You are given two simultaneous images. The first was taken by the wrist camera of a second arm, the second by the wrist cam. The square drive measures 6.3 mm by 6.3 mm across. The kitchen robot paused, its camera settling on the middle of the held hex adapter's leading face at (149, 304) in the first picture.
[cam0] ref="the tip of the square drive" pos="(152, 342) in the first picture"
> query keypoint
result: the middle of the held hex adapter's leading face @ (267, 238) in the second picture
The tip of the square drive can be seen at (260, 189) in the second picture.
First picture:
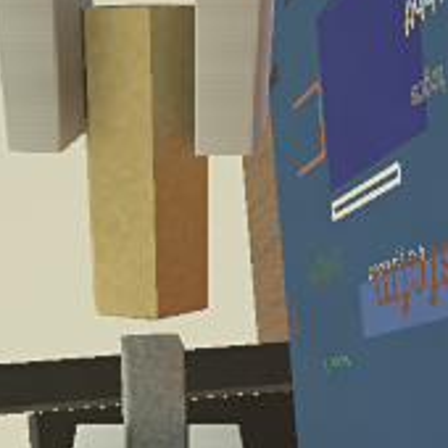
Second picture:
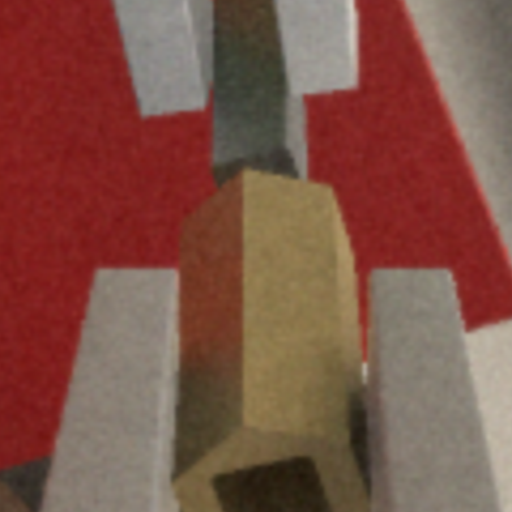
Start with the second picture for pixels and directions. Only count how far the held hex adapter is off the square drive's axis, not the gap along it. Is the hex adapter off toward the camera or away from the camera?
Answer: away from the camera

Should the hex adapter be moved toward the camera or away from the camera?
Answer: toward the camera

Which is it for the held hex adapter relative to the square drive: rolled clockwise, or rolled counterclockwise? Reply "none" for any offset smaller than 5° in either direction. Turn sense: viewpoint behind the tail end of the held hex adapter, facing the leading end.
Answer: none

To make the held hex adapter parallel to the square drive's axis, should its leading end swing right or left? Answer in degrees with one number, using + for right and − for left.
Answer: 0.0
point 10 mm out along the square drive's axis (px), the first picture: (149, 249)
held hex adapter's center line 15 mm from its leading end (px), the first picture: (145, 162)
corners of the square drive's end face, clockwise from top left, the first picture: (119, 335), (177, 332), (185, 349), (125, 352)
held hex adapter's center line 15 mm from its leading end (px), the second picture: (270, 359)
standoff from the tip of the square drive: 3.5 mm
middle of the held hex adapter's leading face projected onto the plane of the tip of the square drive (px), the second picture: (267, 213)
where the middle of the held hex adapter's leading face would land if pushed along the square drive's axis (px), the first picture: (150, 336)

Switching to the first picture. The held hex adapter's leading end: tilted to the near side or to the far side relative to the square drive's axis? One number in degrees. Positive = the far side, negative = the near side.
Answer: 0.0
